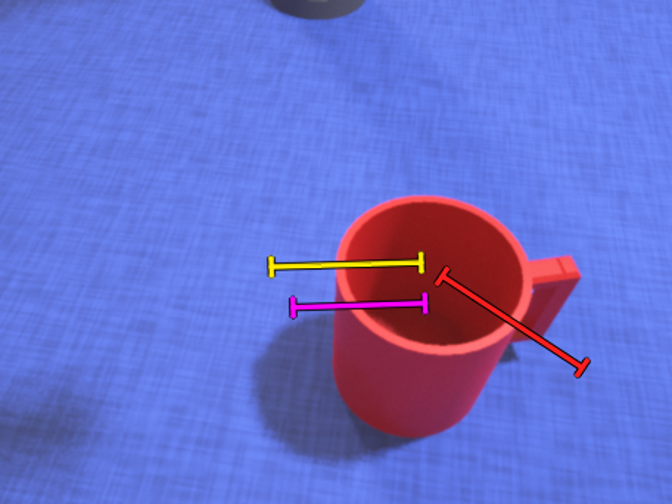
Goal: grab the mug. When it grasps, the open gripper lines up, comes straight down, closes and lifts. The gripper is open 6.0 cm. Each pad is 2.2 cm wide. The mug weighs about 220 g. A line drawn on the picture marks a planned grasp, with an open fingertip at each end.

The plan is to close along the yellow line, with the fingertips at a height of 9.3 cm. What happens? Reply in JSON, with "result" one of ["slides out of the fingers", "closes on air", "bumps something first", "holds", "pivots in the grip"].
{"result": "closes on air"}
